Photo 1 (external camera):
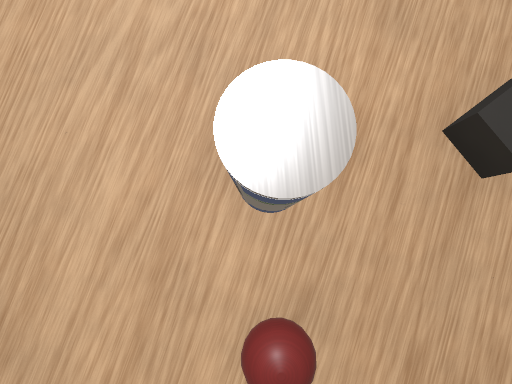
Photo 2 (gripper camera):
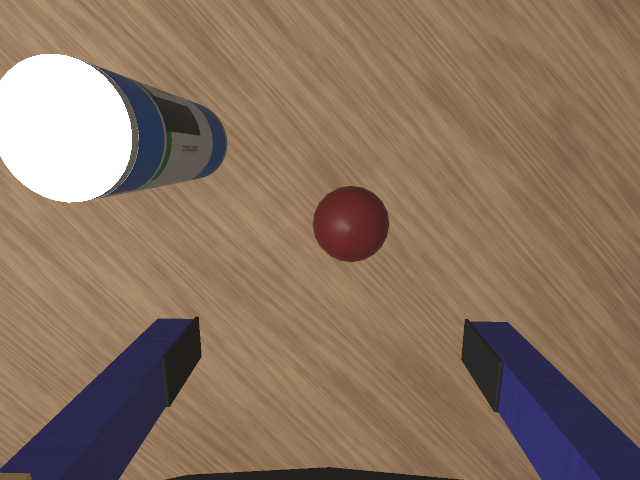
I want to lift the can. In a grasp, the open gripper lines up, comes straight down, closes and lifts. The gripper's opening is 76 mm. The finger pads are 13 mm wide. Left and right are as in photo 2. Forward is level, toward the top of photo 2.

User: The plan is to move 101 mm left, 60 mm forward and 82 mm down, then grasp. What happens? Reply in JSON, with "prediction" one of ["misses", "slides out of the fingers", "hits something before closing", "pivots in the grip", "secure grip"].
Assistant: {"prediction": "secure grip"}

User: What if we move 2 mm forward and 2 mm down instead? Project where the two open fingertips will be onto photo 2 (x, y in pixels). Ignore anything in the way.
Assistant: (201, 327) and (461, 329)

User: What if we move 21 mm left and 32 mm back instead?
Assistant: (142, 430) and (386, 434)

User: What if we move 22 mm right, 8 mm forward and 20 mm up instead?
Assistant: (262, 345) and (589, 349)

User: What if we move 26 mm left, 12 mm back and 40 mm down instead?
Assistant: (171, 317) and (360, 319)

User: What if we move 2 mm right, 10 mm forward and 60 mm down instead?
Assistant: (248, 251) and (422, 252)

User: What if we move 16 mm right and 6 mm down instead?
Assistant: (258, 328) and (509, 330)

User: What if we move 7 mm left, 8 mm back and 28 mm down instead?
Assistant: (207, 321) and (414, 323)
